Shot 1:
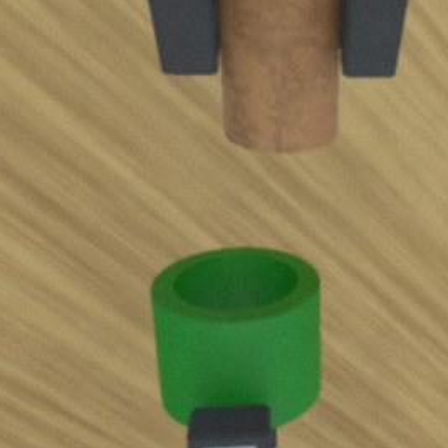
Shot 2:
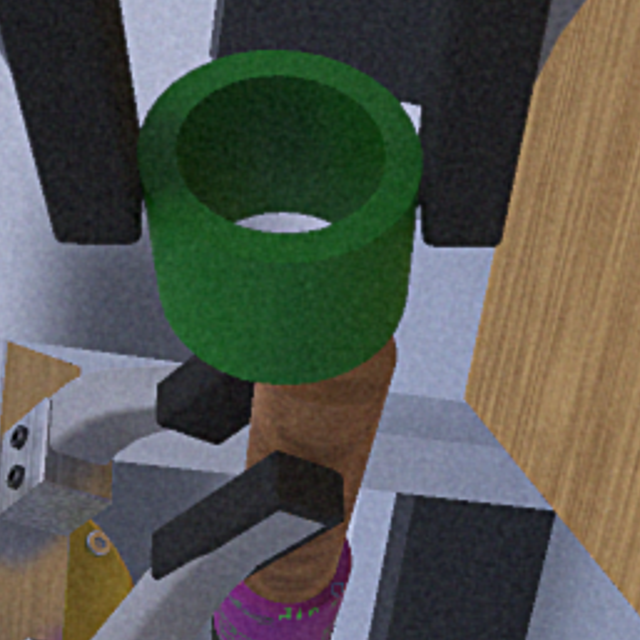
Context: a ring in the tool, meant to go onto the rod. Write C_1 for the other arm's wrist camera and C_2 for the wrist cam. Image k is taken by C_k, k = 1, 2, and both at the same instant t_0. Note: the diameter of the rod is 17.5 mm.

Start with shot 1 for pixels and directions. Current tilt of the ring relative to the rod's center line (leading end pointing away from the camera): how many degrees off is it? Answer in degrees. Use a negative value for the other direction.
6
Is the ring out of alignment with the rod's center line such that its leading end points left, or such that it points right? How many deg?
1° left
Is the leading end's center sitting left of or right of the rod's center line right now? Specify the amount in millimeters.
7.5 mm left
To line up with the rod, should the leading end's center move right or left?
right
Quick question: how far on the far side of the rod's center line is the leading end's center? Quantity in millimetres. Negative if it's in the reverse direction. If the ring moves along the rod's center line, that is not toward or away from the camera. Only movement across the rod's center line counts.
-7.4
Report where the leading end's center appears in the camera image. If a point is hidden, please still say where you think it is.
(236, 280)
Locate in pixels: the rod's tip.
(281, 130)
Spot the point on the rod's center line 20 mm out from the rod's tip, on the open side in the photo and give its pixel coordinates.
(282, 242)
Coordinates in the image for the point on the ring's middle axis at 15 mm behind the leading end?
(241, 361)
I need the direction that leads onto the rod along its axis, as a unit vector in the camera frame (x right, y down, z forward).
[0.06, -0.87, -0.48]
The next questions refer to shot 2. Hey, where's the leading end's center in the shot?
(285, 283)
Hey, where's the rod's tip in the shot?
(329, 347)
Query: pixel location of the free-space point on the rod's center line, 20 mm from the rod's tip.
(349, 249)
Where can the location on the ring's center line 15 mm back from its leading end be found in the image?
(282, 187)
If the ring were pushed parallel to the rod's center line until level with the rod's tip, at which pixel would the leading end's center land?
(269, 394)
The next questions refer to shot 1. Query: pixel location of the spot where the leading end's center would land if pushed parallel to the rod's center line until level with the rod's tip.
(231, 150)
